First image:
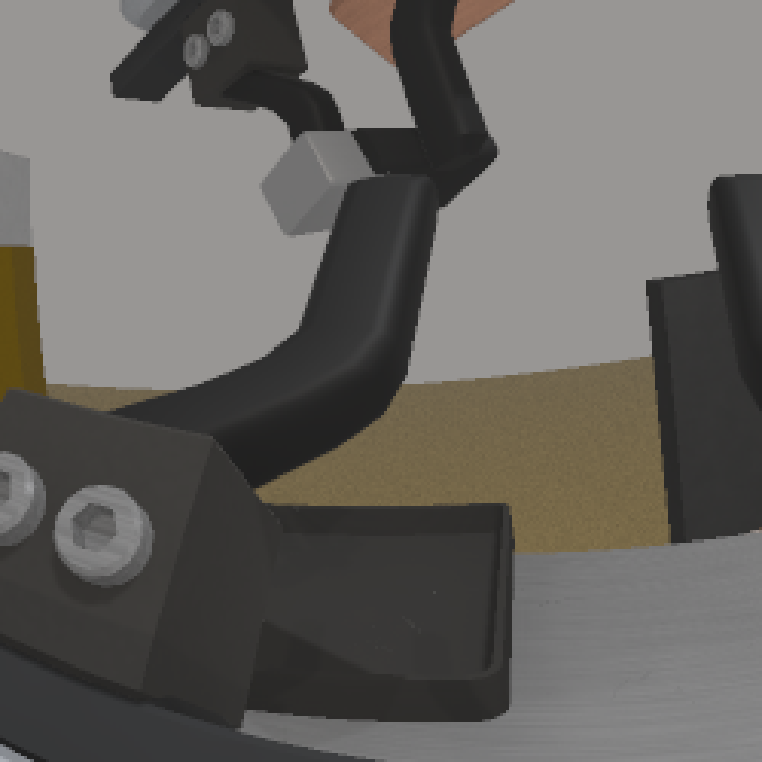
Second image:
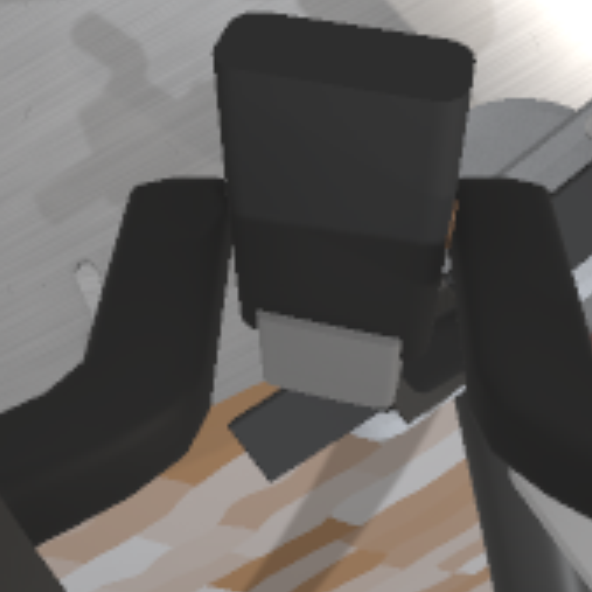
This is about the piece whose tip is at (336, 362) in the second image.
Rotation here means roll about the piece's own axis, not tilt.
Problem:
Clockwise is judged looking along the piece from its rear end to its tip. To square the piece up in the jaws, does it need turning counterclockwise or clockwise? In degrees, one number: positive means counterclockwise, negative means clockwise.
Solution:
14
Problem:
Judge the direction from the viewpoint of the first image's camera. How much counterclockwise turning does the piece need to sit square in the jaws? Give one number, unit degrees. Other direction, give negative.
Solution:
-14
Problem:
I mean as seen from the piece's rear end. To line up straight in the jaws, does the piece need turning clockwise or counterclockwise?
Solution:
Counterclockwise
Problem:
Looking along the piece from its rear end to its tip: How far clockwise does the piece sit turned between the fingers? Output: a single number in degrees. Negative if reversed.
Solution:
14
